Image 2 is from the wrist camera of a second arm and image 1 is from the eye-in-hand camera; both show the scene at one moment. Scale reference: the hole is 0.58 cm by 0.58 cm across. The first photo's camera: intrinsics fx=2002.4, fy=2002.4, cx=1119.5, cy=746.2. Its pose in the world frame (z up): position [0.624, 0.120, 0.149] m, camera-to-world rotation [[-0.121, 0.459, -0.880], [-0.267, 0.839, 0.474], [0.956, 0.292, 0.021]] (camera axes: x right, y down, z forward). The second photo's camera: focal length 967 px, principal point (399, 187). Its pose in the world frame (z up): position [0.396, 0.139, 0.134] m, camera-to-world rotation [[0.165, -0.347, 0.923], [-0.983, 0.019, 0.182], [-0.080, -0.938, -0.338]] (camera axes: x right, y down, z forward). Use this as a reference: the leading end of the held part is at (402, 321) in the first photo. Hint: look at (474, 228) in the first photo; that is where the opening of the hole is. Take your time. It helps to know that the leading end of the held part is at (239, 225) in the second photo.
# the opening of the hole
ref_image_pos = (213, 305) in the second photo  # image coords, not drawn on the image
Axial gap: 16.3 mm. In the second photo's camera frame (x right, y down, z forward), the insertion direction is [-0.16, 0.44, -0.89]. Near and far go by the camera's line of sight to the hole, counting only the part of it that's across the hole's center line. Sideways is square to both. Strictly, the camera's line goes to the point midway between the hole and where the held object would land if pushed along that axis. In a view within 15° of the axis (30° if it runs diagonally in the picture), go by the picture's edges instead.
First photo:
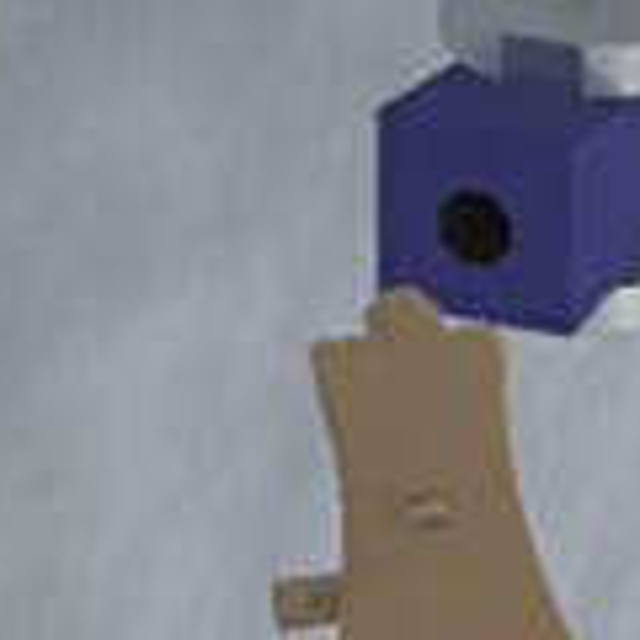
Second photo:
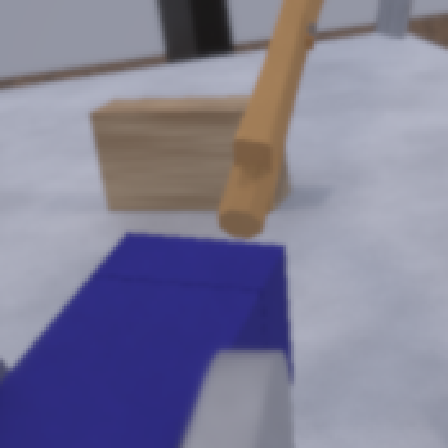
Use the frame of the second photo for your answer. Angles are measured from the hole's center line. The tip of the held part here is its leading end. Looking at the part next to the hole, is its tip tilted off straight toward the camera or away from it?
Its tip is tilted off away from the camera.

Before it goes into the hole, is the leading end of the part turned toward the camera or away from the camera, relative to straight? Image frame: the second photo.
away

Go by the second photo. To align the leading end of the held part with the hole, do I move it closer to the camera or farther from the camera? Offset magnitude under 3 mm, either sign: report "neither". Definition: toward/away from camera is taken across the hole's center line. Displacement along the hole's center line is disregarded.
neither

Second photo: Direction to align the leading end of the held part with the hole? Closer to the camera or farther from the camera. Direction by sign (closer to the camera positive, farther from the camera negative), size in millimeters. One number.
1.3

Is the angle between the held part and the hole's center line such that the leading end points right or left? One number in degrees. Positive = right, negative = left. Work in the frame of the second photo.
13

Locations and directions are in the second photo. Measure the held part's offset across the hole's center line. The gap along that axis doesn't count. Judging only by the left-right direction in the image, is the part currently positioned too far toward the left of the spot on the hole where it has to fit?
Yes

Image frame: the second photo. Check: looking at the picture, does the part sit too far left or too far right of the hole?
Too far left
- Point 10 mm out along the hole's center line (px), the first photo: (432, 263)
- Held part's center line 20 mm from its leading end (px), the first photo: (421, 441)
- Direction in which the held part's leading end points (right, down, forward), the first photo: [-0.34, -0.54, 0.77]
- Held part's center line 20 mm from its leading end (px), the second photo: (274, 103)
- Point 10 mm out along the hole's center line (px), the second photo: (244, 254)
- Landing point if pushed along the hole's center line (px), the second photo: (189, 304)
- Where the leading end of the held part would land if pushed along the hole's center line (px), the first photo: (473, 259)
